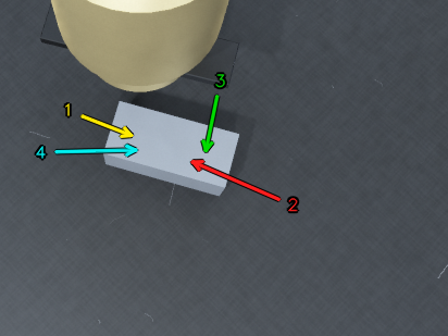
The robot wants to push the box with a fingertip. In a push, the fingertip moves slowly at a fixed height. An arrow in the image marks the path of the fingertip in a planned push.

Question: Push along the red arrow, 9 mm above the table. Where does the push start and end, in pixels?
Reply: From (278, 199) to (193, 162)

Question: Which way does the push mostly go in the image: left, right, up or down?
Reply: left

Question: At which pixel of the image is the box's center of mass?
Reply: (170, 149)

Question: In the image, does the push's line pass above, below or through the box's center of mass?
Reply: Through it

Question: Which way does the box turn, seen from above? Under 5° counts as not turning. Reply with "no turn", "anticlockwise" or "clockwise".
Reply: no turn
